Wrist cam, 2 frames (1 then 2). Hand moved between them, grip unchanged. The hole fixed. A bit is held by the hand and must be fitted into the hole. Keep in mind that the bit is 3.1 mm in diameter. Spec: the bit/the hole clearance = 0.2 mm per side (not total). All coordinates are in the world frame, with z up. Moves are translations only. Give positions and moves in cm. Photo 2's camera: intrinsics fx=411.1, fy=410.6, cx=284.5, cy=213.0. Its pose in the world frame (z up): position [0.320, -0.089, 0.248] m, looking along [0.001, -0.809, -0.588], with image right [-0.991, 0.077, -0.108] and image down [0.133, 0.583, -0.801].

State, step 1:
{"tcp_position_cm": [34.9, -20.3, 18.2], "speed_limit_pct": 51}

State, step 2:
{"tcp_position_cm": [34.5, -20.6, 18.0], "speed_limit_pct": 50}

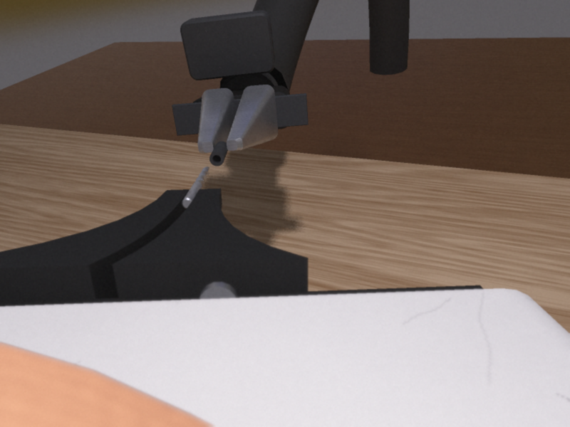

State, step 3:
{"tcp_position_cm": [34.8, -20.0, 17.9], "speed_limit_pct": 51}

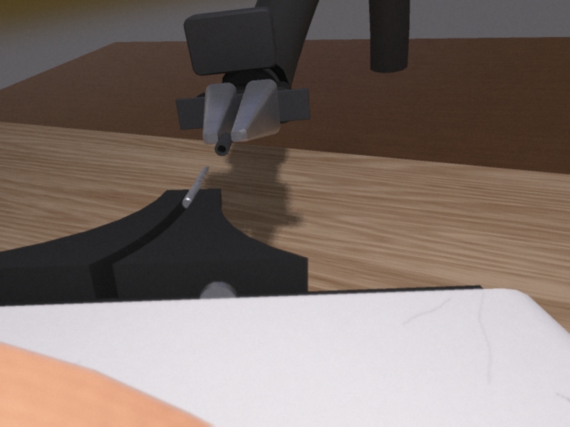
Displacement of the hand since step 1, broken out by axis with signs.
[-0.1, 0.3, -0.3]
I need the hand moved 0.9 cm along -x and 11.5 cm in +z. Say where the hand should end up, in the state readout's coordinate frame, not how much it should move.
[33.9, -20.0, 29.4]
